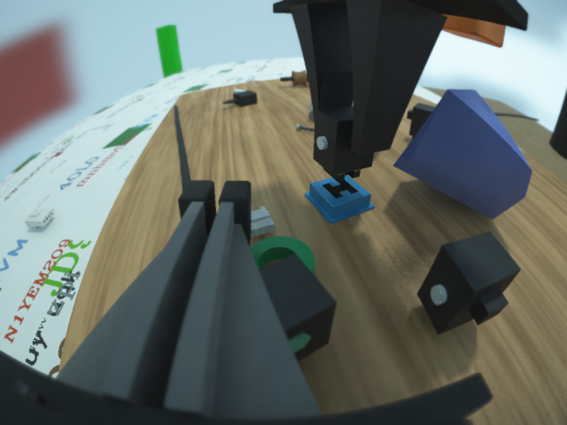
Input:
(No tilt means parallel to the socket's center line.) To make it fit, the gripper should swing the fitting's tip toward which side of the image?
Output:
Right
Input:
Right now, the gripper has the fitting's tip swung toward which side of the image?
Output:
Left
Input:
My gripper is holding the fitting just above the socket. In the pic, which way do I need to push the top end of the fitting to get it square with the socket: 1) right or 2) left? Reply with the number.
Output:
2
